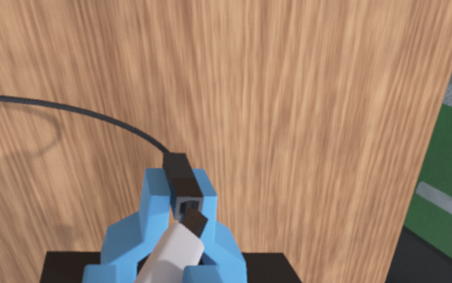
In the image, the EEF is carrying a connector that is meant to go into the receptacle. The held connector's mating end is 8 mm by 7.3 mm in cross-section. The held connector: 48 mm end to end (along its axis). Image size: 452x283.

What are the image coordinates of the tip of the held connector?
(194, 217)
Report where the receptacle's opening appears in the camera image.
(189, 209)
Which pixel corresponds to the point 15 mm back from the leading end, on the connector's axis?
(179, 246)
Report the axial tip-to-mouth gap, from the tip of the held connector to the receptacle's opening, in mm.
13.0
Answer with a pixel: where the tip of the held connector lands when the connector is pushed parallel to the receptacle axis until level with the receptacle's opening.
(186, 194)
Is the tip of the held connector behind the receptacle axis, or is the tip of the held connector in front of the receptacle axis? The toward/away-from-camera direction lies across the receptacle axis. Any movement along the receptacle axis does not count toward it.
in front
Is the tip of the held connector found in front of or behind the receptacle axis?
in front
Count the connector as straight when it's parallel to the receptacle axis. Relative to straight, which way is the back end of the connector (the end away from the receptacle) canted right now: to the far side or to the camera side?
Camera side
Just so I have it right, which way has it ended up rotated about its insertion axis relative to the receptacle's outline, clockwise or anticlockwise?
Clockwise
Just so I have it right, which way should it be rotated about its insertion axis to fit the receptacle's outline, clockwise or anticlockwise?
Anticlockwise
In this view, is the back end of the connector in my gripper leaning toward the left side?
Yes
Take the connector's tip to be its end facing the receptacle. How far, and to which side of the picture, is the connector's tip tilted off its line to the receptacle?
29° to the right
